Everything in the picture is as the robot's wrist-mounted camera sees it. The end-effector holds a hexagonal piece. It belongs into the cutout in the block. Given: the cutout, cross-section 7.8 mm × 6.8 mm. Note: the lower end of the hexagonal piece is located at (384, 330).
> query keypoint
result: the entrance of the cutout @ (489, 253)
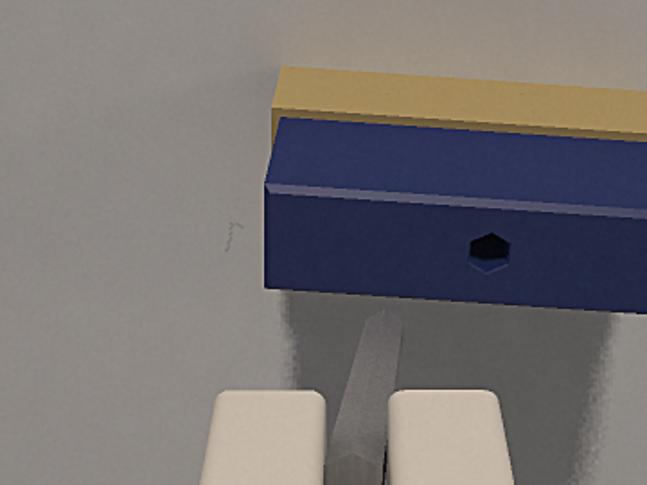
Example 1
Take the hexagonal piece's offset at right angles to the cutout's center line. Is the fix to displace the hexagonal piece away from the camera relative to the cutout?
No
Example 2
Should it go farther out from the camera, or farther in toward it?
Farther in toward the camera, 3.3 mm.
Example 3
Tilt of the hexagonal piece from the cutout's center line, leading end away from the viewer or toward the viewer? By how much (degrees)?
away, 21°
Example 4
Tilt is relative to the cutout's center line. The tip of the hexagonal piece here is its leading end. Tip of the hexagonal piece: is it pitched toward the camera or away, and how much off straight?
Away, 21°
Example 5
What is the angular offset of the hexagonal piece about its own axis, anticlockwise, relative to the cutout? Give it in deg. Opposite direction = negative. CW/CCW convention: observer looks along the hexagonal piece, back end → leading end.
4
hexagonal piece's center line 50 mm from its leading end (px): (367, 413)
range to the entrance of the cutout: 20.6 cm
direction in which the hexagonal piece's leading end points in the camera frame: [0.06, -0.33, 0.94]
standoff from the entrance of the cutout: 18.7 mm
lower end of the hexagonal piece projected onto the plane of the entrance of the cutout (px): (387, 273)
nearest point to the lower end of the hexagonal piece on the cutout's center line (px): (494, 310)
